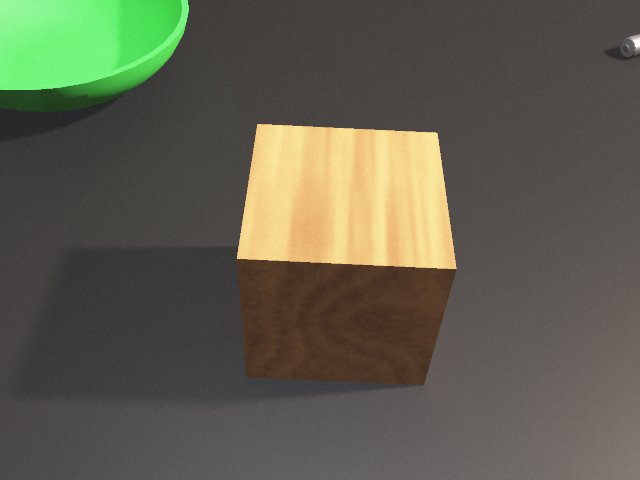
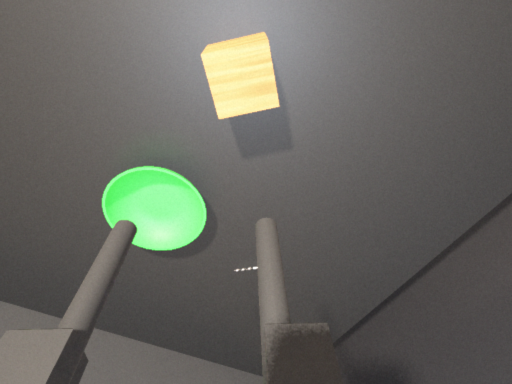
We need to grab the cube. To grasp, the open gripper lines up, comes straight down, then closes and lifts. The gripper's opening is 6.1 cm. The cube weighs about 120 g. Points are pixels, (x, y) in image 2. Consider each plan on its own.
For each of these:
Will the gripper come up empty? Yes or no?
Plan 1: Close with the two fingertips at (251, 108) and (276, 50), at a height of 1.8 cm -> Yes
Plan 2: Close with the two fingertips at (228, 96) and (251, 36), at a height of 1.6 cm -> Yes
